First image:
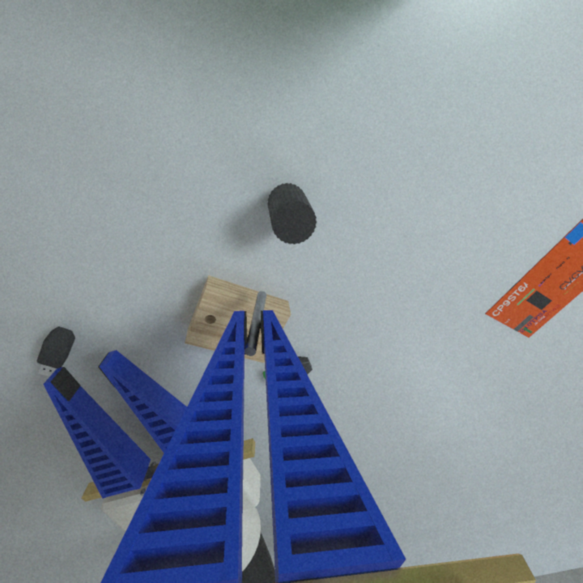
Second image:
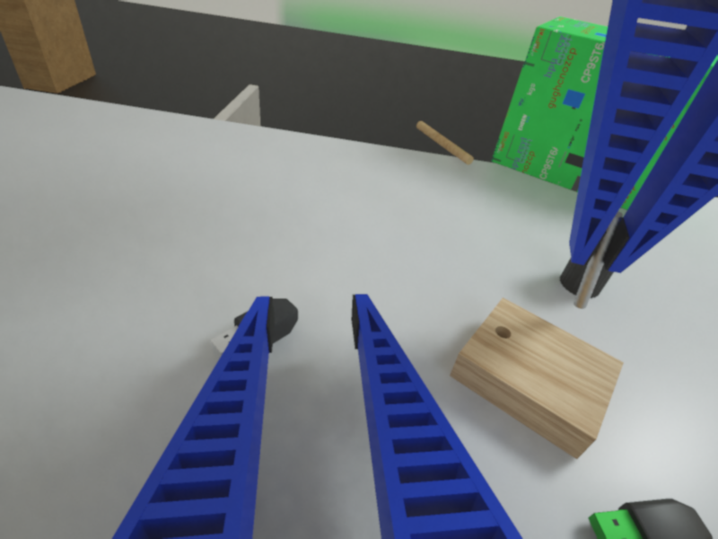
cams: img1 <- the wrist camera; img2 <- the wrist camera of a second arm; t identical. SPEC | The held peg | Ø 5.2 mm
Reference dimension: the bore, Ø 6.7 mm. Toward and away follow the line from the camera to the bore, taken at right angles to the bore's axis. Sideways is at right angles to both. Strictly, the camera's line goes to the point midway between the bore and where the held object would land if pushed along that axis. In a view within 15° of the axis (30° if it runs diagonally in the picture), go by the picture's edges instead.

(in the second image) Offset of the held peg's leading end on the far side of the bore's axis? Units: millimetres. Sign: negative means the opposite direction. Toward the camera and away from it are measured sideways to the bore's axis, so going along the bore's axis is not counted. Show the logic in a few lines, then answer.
The second image: tip at [580, 304], bore at [503, 332]
The first image: tip at [262, 294], bore at [210, 319]
Let g be the gap along the axis, d the offset away from the second image's camera, and s the offset to the right in the second image
s ≈ 20.7 mm
In the second image it looks 25.3 mm out along the axis: 0.73 g + 0.68 d - 0.05 s = 25.3
In the first image it looks -16.6 mm out along the axis: 0.61 g - 0.78 d + 0.14 s = -16.6
Solving: g = 7.4 mm, d = 30.8 mm
Answer: +30.8
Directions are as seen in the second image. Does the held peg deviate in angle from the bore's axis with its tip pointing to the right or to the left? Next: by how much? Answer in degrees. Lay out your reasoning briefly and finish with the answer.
Tip at [580, 304]
30 mm back along its center line: [601, 248]
If it were straight, that would be at [614, 250]
The difference has a component of 12.7 px to the left
At about 2.88 px/mm, that's 12.7 / 2.88 = 4.4 mm
Its tail end leans asin(4.4 / 30) = 8° that way, so its tip points to the right
Answer: right, 8°
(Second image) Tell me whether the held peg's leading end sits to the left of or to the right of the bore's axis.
right
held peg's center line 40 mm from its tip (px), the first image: [252, 343]
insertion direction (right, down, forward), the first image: [-0.12, -0.54, 0.83]
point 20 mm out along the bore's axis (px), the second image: [520, 298]
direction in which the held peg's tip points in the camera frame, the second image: [0.05, 0.78, 0.63]
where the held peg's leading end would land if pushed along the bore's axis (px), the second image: [572, 316]
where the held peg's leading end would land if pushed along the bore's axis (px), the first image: [261, 287]
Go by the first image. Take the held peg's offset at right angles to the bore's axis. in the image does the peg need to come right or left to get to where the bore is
left
